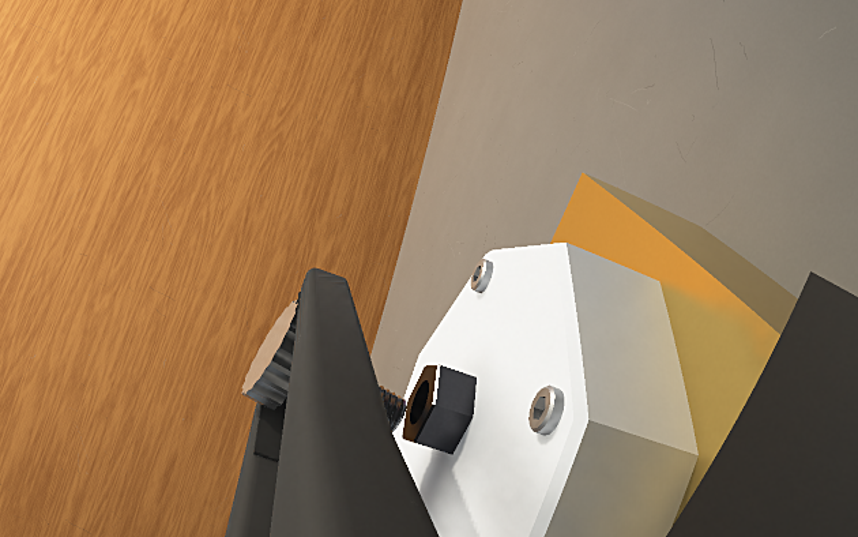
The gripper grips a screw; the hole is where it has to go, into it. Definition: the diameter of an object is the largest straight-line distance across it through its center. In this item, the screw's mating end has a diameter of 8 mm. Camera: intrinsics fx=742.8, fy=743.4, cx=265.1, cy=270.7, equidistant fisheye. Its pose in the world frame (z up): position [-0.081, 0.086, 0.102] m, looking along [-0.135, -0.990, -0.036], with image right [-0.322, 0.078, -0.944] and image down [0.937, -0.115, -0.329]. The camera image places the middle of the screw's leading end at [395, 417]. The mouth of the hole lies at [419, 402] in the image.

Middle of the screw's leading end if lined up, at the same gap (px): [407, 398]
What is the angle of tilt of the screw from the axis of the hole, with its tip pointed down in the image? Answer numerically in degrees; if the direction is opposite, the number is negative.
11
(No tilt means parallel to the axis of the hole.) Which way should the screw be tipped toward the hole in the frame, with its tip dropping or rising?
rising
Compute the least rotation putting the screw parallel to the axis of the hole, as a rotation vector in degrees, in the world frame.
[5, 11, 0]
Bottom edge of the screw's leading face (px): [385, 436]
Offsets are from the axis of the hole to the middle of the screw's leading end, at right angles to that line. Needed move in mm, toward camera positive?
3.4 mm
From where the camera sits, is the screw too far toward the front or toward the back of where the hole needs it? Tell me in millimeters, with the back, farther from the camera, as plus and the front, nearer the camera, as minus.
+3.4 mm
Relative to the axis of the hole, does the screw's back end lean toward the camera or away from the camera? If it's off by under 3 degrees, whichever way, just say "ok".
Toward
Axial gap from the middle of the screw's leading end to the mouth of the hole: 2.4 mm
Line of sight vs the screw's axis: 70 degrees
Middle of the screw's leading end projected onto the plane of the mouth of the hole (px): [407, 421]
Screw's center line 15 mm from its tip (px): [326, 379]
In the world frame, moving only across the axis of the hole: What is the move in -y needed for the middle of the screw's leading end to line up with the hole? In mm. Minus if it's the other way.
-3.5
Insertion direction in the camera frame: [0.94, 0.33, 0.04]
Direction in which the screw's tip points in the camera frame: [0.86, 0.50, 0.10]
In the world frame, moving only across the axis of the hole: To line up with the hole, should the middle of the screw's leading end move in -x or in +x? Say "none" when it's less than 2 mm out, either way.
-x
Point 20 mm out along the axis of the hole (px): [315, 367]
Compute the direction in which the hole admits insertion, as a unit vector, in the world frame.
[0.00, 0.00, -1.00]
